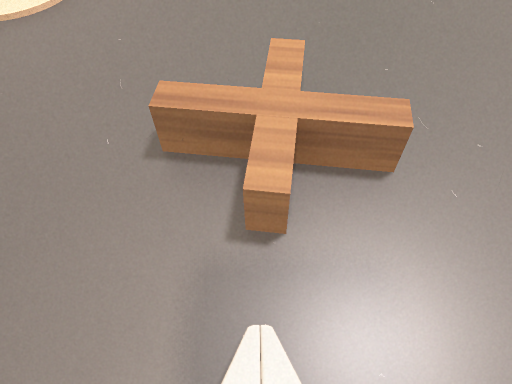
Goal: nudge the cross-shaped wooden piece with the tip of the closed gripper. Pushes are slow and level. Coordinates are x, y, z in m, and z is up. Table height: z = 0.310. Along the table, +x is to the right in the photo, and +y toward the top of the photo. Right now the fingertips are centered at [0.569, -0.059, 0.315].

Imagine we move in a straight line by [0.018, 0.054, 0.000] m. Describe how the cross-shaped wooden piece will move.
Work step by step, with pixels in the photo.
The push goes from [259, 329] to [301, 196].
In the photo, it goes mostly up.
The center of mass is at [277, 126]. Projected to the push's height, it's at [277, 140].
The push's line passes right of the center of mass.
Pushing up, right of the center of mass, turns it counterclockwise.
Answer: It slides, and turns counterclockwise by about 5° (seen from above).
